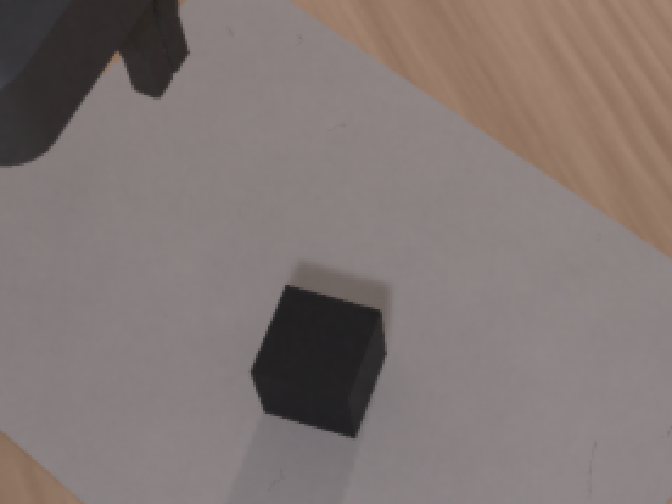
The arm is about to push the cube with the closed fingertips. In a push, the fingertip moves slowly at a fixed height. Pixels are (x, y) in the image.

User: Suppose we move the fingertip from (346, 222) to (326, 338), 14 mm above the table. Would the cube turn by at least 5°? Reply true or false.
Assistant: false
